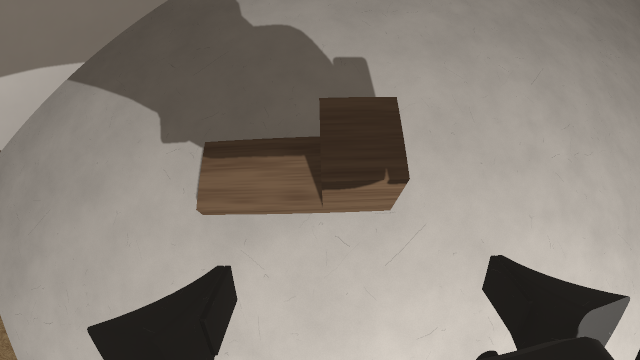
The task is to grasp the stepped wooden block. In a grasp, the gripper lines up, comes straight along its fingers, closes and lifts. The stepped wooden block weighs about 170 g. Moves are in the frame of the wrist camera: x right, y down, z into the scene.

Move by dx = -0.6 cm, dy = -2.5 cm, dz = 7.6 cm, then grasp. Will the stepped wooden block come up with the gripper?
No.

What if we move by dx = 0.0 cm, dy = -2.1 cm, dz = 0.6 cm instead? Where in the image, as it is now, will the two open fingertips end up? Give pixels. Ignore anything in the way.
(236, 223) and (482, 216)

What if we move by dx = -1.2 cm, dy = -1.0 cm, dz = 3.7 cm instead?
(230, 236) and (427, 232)

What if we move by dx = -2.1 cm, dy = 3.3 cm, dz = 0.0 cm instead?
(191, 353) and (426, 355)

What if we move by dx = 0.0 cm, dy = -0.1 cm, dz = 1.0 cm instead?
(240, 272) and (474, 263)

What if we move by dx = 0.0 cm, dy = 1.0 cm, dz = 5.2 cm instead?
(261, 269) and (436, 264)

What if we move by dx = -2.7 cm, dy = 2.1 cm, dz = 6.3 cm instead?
(219, 280) and (382, 280)
